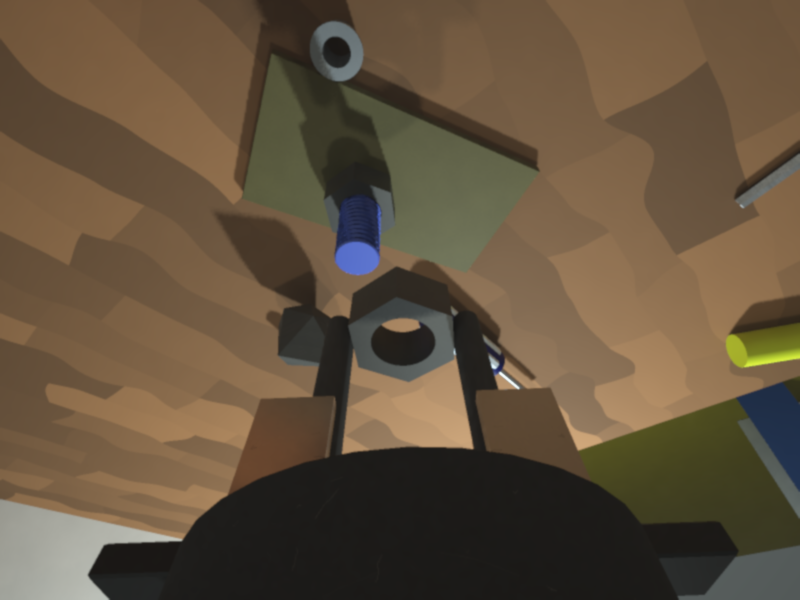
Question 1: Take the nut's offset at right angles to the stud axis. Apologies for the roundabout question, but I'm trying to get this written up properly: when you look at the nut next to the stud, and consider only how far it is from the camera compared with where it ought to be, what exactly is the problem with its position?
It's too close to the camera
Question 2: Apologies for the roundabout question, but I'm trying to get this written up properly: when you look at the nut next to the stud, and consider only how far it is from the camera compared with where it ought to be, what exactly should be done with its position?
Move it farther from the camera
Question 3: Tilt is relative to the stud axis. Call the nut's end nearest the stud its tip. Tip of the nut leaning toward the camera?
No
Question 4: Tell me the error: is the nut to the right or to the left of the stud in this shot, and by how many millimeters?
To the right, 18 millimeters
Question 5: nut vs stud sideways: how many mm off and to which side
18 mm, right
